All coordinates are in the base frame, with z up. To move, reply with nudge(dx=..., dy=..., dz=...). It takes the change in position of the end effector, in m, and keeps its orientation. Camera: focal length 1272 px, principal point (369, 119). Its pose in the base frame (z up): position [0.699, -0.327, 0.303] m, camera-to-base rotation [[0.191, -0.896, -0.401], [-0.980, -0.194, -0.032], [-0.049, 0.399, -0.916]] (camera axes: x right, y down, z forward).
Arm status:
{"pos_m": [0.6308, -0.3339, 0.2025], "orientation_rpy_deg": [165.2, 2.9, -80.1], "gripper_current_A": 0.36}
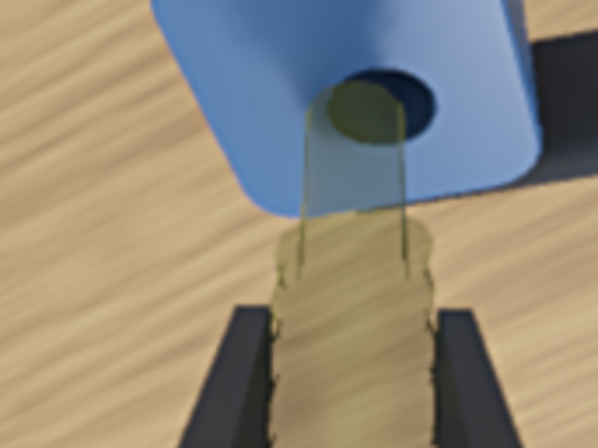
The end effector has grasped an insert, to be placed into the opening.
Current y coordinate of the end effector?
-0.3339 m

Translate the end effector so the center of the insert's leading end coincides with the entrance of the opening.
nudge(dx=0.0013, dy=-0.0028, dz=-0.0002)

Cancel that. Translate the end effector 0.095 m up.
nudge(dx=0.0000, dy=0.0000, dz=0.0950)
